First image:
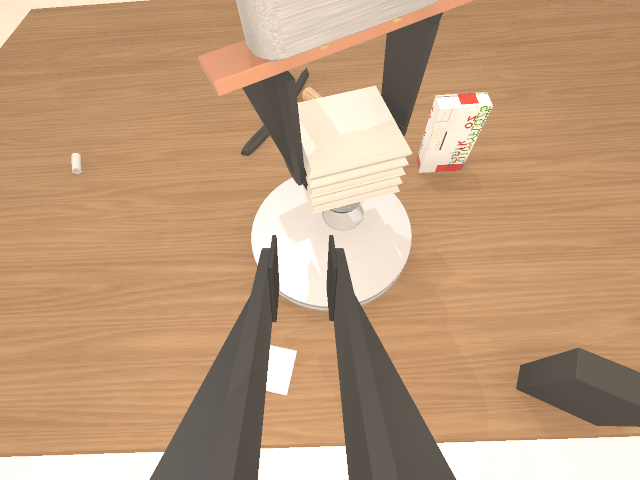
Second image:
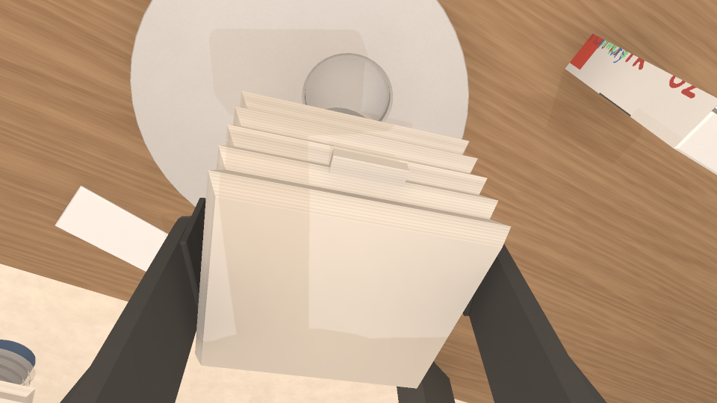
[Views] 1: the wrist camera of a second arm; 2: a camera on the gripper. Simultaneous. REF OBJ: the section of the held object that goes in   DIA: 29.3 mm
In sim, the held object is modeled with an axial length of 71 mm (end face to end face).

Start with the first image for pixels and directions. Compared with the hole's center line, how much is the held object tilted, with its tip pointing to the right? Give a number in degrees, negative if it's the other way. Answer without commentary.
-1.4

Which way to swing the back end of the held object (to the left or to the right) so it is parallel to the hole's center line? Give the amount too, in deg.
Left, 1.4°

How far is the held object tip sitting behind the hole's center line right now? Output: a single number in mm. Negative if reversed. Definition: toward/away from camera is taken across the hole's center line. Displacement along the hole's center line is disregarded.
-6.6

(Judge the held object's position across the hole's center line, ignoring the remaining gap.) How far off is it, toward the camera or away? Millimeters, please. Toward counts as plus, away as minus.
+6.6 mm

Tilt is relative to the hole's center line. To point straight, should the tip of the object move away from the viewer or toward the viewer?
toward
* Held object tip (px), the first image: [341, 197]
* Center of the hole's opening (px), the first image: [342, 212]
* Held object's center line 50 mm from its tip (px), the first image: [344, 151]
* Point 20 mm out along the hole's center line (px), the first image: [343, 198]
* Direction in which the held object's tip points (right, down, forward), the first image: [0.03, 0.45, 0.89]
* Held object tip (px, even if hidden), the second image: [336, 145]
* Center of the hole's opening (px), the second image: [347, 99]
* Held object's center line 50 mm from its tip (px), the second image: [336, 245]
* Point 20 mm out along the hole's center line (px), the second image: [348, 120]
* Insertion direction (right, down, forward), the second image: [-0.04, -0.56, 0.83]
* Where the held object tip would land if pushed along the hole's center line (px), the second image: [336, 111]
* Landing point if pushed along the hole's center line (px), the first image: [341, 219]

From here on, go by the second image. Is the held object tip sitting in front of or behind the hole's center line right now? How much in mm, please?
Behind, 4.9 mm
